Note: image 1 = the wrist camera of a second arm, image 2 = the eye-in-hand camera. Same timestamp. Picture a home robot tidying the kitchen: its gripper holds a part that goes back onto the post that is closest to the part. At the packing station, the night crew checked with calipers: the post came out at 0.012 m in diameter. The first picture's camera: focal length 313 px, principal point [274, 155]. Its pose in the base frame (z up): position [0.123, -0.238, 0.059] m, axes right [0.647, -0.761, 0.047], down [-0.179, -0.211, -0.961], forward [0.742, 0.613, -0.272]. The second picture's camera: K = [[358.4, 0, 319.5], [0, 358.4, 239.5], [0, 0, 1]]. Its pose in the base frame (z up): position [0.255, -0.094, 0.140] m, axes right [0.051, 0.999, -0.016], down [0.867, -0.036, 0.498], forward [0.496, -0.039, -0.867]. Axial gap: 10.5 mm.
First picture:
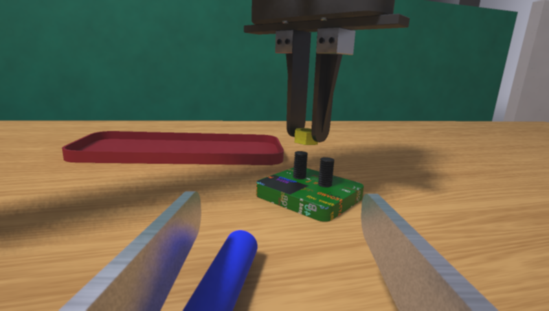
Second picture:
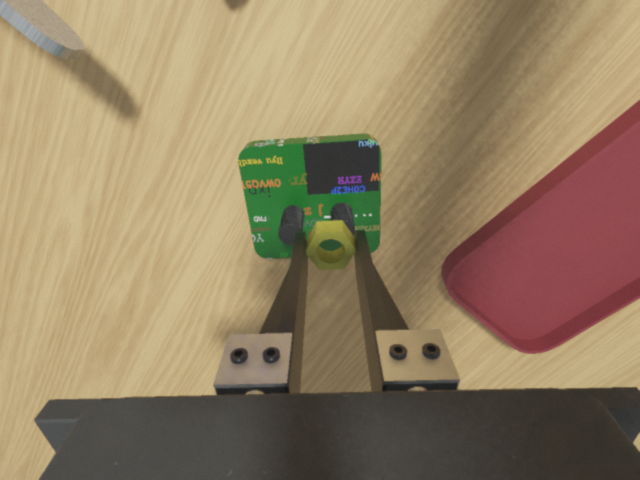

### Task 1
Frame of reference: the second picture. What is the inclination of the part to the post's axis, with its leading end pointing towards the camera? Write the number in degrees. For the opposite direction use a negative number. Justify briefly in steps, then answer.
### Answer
If it were straight, the part would be seen about 30° from end-on
It's seen about 31° from end-on
Its rear end leans 31 - 30 = 1° away from the camera, so its leading end points towards the camera
=> 1
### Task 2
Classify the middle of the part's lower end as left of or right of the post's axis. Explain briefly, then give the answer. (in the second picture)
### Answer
Leading end at [330, 239], post at [343, 232]
Gap along the axis ≈ 10.5 mm
Pushed straight on, it lands at [330, 228]
Its miss has a component of 12.4 px left
Scale that way ≈ 2.09 px/mm
Offset = 12.4 / 2.09 = 5.9 mm
=> Left
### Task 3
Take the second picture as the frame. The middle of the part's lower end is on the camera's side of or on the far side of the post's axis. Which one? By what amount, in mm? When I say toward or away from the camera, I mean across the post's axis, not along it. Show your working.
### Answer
The second picture: leading end at [330, 239], post at [343, 232]
The first picture: leading end at [306, 142], post at [301, 152]
Let g be the gap along the axis, d the offset away from the second picture's camera, and s the offset to the right in the second picture
s ≈ -6.0 mm
In the second picture it looks 2.8 mm out along the axis: 0.48 g + 0.88 d + 0.03 s = 2.8
In the first picture it looks 8.8 mm out along the axis: 0.97 g + 0.22 d + 0.14 s = 8.8
Solving: g = 10.5 mm, d = -2.3 mm
=> 2.3 mm to the camera's side
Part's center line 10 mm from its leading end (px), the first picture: [307, 130]
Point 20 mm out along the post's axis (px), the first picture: [302, 129]
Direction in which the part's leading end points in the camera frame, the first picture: [-0.06, 0.96, 0.27]
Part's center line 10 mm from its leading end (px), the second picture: [330, 251]
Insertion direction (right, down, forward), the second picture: [0.02, -0.50, 0.87]
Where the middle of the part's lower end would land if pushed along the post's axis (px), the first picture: [305, 154]
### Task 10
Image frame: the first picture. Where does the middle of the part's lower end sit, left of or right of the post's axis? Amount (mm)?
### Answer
3.7 mm right
